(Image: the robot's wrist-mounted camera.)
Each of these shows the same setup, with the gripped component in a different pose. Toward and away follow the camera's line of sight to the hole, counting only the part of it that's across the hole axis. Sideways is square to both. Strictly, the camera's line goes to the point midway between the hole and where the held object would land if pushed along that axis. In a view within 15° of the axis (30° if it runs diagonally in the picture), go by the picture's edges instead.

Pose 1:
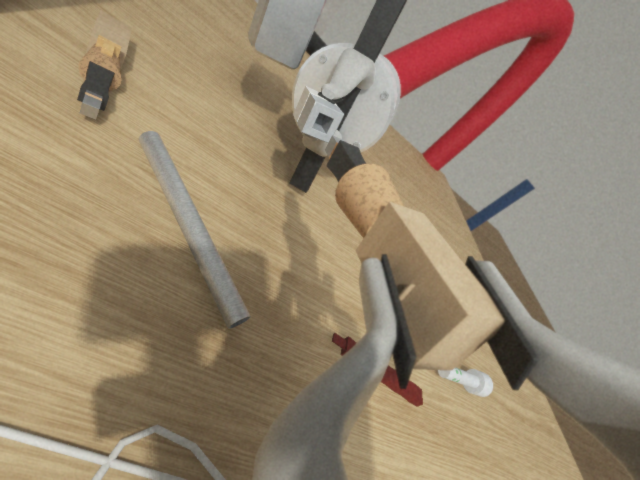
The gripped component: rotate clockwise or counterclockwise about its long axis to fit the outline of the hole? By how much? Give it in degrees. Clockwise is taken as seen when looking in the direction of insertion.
0°

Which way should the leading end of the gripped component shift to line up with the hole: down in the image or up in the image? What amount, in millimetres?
Up, 0.4 mm
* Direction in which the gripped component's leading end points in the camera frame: [-0.23, -0.64, 0.73]

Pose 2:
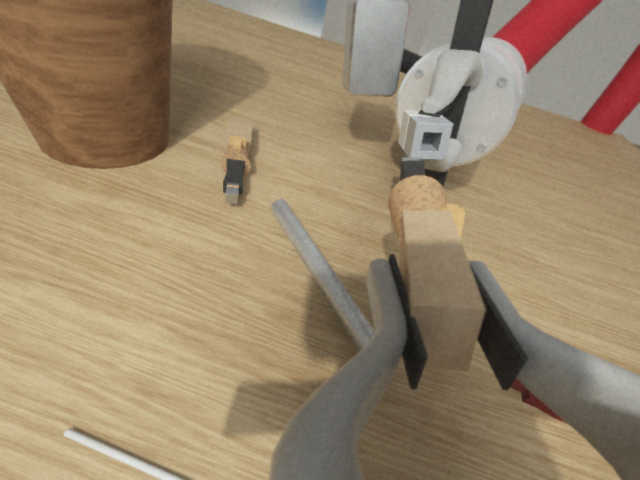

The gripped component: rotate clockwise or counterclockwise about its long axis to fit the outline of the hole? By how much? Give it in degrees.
Clockwise, 6°

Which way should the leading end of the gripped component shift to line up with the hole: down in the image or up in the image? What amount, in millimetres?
Up, 9.0 mm
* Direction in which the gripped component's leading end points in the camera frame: [0.16, -0.55, 0.82]

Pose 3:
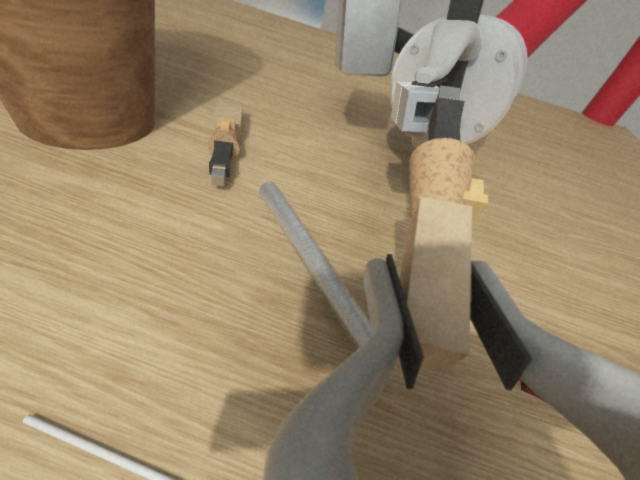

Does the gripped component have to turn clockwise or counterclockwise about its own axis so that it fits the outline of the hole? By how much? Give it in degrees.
0°

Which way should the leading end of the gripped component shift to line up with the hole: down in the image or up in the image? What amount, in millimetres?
Down, 7.2 mm
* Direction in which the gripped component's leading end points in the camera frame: [0.25, -0.82, 0.51]

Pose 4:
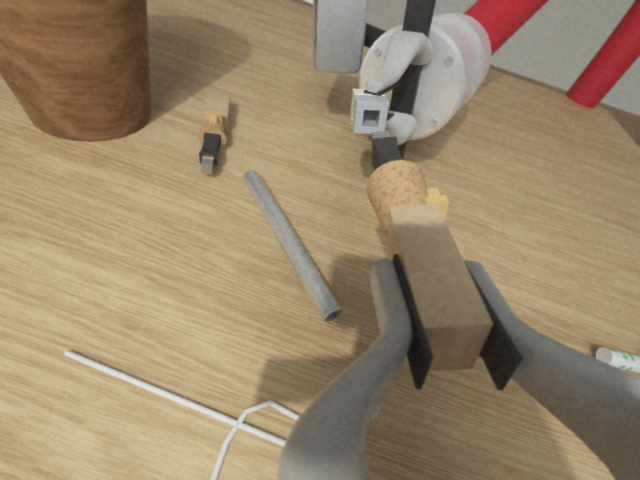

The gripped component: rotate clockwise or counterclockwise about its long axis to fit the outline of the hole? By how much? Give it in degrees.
Clockwise, 8°

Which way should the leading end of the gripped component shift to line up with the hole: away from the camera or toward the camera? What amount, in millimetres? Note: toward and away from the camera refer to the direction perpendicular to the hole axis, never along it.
Away, 0.2 mm
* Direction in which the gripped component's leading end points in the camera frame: [-0.02, -0.68, 0.74]

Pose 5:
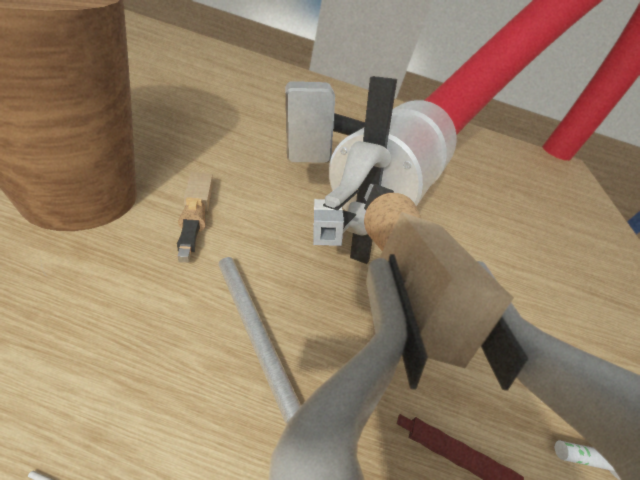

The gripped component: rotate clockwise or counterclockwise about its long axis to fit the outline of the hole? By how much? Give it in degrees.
Counterclockwise, 18°

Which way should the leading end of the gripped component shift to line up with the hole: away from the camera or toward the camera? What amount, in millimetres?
Away, 21.9 mm
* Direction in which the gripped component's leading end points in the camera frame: [-0.02, -0.40, 0.92]

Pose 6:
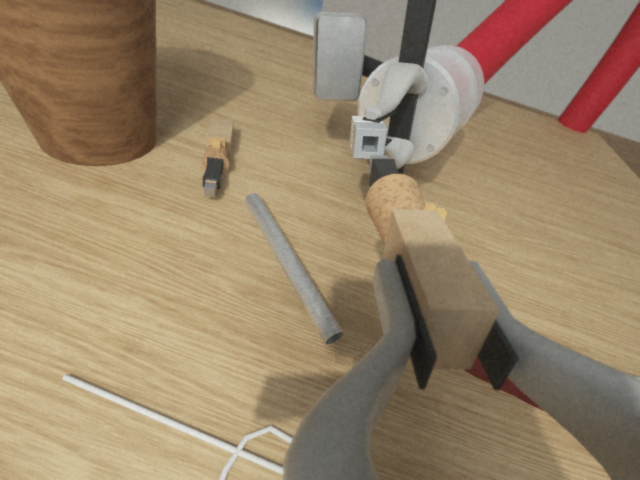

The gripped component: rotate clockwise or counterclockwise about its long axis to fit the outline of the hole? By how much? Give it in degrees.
0°

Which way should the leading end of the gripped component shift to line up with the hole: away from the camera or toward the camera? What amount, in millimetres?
0.0 mm
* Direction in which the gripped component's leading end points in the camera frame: [-0.01, -0.56, 0.83]

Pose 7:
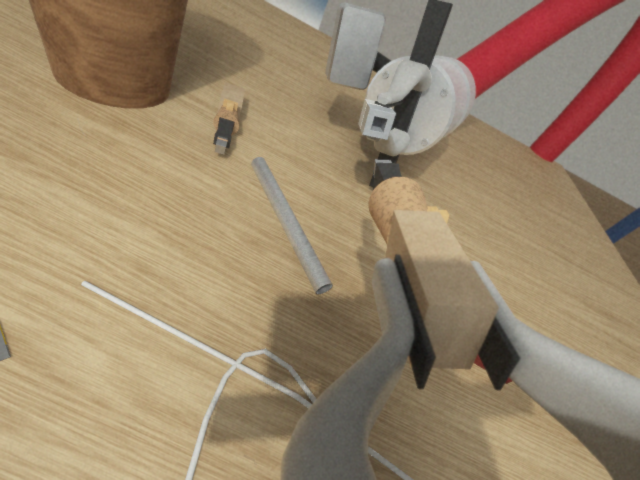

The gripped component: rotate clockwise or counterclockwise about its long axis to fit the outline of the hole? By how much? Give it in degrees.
Clockwise, 10°
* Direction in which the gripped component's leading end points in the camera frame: [0.01, -0.54, 0.84]

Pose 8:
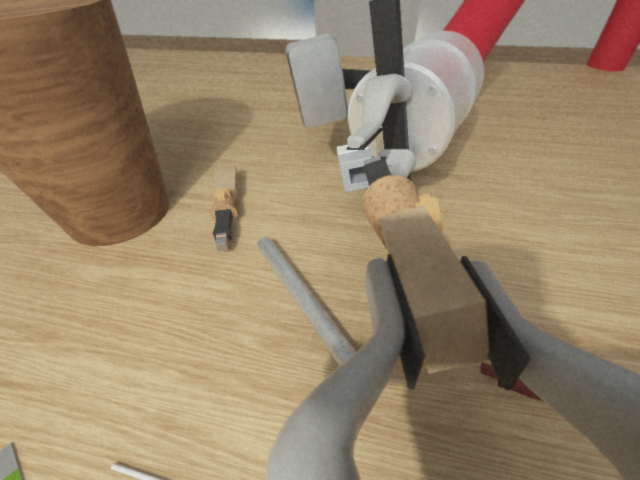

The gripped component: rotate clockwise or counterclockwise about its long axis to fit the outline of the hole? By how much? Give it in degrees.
Clockwise, 7°

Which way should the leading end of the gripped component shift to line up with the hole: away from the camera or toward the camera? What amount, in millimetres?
Away, 5.9 mm
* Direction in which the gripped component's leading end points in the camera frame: [-0.04, -0.55, 0.83]
